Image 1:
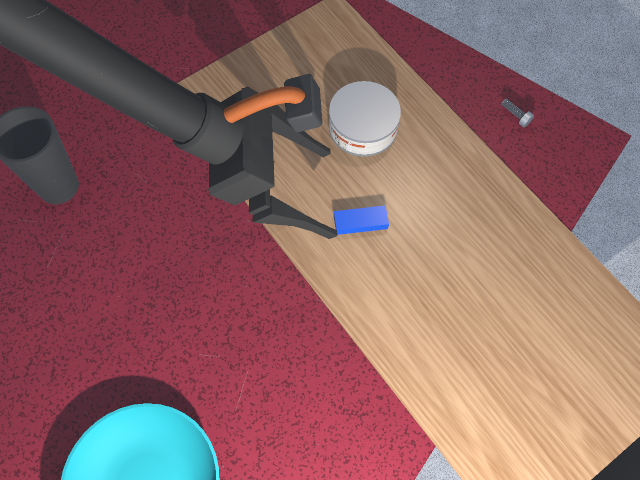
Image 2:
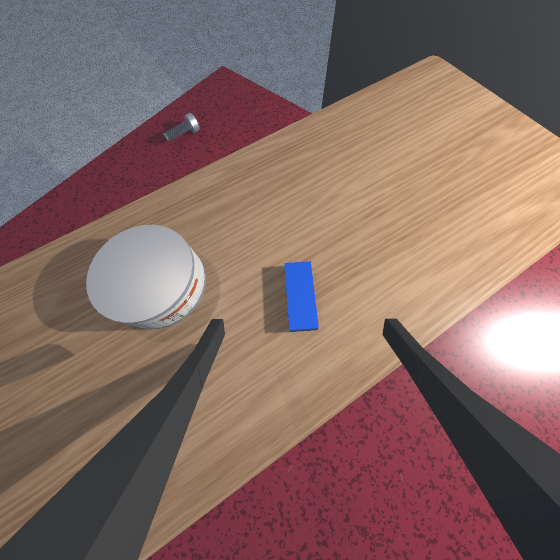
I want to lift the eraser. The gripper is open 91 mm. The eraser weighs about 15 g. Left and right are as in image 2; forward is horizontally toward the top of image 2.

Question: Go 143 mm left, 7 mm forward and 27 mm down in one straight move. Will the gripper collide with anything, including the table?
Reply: No
